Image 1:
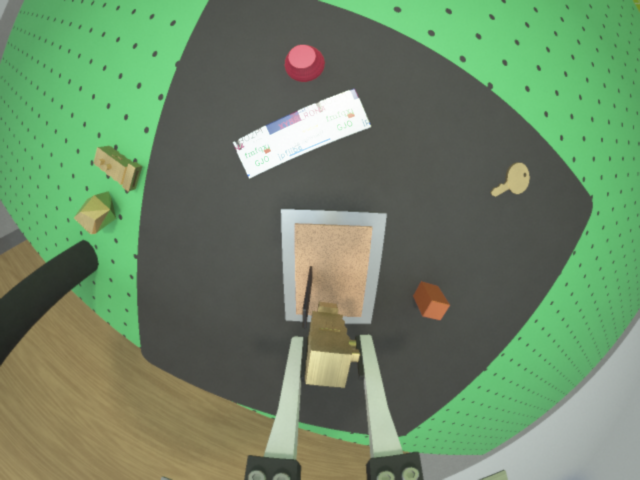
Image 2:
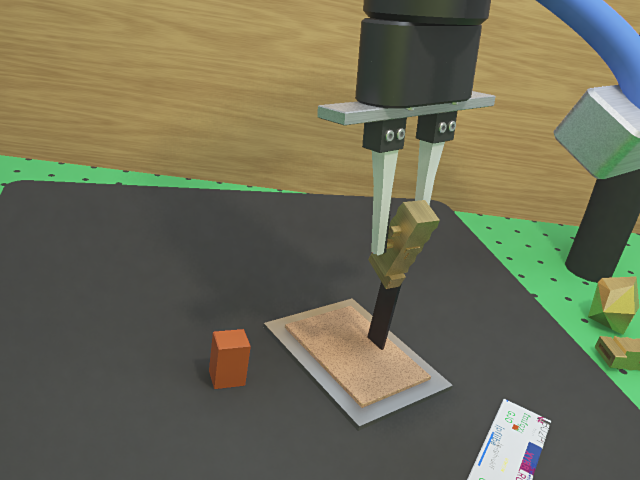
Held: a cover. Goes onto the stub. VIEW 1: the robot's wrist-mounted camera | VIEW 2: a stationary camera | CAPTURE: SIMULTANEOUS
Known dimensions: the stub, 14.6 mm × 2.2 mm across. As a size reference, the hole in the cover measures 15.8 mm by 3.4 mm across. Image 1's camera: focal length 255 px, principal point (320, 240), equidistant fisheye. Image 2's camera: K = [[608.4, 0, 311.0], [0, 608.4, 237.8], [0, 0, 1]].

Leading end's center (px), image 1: (325, 321)
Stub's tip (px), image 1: (304, 319)
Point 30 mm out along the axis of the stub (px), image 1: (298, 357)
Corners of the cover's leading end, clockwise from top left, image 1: (318, 301), (337, 303), (331, 340), (313, 338)
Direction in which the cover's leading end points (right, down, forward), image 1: [-0.01, -0.05, 1.00]
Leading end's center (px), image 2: (383, 272)
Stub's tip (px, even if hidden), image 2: (394, 271)
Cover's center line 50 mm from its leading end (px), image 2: (419, 214)
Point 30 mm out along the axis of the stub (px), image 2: (405, 228)
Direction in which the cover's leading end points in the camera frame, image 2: [-0.30, 0.67, 0.68]
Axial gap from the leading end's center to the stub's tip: 3.8 mm
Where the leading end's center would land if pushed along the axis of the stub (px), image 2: (382, 278)
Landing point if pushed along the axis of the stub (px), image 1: (325, 317)

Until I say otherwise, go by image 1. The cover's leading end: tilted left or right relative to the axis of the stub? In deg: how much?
Left, 1 deg

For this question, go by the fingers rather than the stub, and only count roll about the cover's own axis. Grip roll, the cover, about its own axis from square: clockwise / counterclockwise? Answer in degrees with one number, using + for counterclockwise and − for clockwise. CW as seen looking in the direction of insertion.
-10

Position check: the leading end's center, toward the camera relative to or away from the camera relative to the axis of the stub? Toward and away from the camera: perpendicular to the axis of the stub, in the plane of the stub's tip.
Toward

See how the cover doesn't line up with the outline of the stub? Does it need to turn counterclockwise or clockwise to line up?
counterclockwise

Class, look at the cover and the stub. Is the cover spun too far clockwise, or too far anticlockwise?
clockwise

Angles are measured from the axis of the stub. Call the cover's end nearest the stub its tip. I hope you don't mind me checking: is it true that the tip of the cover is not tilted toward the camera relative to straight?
Yes

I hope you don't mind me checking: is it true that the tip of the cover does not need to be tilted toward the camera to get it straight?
No

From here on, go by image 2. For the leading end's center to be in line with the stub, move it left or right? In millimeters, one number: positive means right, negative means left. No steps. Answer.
5.9

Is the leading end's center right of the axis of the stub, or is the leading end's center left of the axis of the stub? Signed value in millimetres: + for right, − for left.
-5.9
